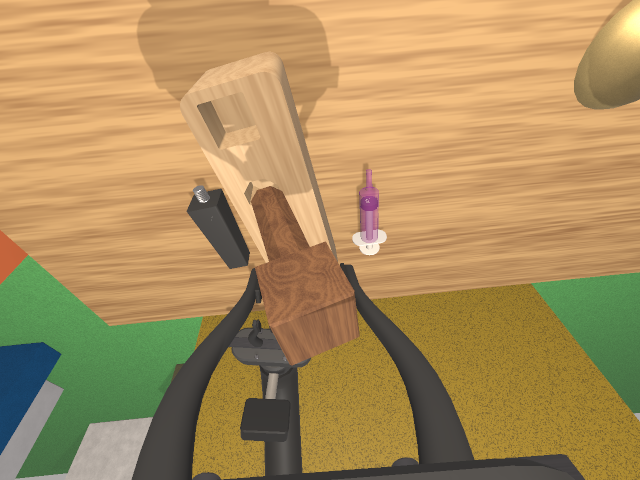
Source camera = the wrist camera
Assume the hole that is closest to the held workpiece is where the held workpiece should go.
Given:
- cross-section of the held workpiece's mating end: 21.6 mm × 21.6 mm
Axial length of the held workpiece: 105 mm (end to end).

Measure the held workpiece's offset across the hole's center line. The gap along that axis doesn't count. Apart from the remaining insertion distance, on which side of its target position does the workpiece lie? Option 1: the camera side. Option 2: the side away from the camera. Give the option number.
1
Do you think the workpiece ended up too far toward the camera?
Yes
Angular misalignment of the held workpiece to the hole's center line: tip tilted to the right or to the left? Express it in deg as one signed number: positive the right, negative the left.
-14
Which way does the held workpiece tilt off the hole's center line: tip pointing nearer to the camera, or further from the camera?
further
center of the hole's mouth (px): (263, 195)
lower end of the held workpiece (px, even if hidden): (268, 200)
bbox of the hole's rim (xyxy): [244, 179, 281, 209]
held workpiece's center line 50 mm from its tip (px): (286, 246)
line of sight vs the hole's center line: 35 deg
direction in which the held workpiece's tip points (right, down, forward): [-0.33, -0.60, 0.73]
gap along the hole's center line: 11.2 mm
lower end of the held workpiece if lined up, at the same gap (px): (262, 204)
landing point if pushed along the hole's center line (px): (269, 191)
